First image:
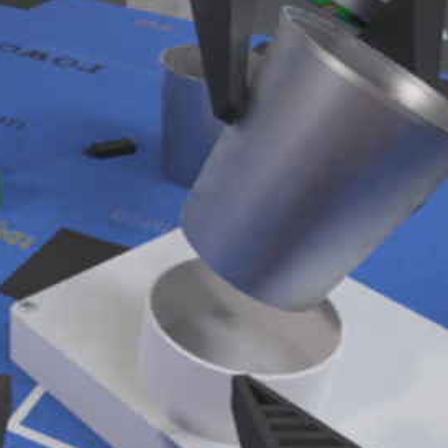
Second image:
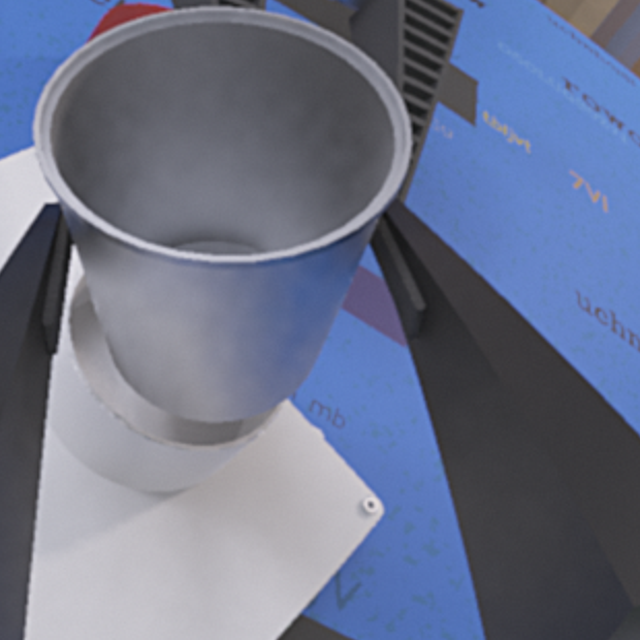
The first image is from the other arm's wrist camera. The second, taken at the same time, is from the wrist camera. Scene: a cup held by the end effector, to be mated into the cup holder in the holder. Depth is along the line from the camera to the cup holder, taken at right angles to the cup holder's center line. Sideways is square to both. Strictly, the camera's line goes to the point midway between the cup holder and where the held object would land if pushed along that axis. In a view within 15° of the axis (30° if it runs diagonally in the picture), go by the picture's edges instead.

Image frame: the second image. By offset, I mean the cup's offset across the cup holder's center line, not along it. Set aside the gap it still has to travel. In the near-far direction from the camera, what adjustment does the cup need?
Move it farther from the camera.
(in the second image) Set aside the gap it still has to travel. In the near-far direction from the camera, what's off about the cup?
It's too near the camera.
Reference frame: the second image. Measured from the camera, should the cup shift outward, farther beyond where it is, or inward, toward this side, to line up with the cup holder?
Outward
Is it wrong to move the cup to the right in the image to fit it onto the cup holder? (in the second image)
Yes
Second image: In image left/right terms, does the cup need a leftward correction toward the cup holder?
Yes
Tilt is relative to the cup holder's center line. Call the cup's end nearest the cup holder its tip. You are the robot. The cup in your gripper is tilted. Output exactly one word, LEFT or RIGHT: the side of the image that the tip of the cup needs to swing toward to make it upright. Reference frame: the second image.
LEFT
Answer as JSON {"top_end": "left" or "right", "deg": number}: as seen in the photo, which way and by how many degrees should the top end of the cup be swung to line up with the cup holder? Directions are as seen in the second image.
{"top_end": "right", "deg": 19}
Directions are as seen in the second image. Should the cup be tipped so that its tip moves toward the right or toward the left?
Its tip should move toward the left.
